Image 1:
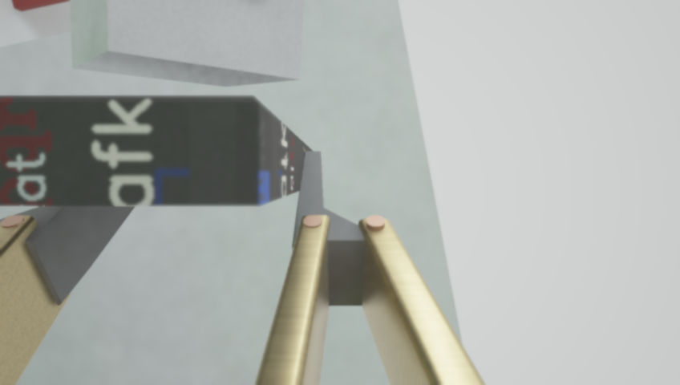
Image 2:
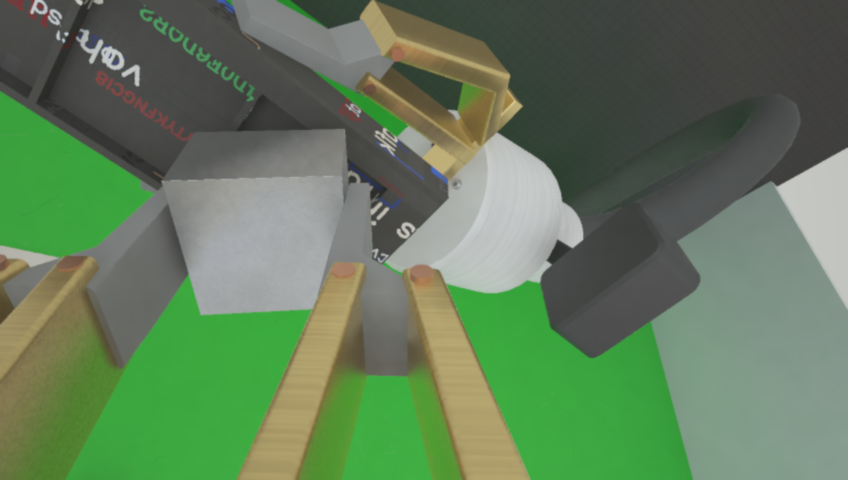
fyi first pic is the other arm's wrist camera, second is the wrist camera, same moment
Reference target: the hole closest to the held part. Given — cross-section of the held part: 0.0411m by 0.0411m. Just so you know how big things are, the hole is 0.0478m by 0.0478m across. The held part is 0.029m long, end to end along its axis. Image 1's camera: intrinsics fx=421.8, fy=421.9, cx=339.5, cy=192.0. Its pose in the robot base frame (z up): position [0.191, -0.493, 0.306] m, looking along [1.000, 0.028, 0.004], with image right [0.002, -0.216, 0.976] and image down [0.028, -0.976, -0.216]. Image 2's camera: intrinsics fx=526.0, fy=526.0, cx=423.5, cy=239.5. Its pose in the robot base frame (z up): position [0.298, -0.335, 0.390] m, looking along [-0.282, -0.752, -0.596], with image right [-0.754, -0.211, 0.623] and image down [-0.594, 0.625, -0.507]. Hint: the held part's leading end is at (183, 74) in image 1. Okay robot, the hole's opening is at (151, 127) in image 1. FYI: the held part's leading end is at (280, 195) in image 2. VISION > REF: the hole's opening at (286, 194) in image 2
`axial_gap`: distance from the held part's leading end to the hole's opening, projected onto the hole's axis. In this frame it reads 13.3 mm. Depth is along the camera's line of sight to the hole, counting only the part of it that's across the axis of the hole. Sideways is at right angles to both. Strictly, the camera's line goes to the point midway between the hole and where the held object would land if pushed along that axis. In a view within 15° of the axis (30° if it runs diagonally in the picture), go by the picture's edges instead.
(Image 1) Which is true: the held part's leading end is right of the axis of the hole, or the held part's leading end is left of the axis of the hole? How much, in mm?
right, 7.4 mm

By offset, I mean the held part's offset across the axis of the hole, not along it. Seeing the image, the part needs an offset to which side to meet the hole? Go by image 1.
The left

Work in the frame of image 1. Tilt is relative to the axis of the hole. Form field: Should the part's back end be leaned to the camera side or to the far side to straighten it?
The back end should be leaned 7° to the far side.

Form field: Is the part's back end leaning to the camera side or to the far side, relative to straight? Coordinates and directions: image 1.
The back end leans 7° to the camera side.
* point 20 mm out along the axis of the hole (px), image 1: (149, 43)
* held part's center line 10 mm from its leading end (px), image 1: (183, 31)
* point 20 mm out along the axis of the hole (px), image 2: (270, 226)
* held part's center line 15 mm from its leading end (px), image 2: (273, 221)
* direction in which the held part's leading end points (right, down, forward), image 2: [-0.10, -0.56, 0.82]
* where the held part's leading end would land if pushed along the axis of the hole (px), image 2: (290, 175)
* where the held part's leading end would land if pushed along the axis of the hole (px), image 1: (184, 128)
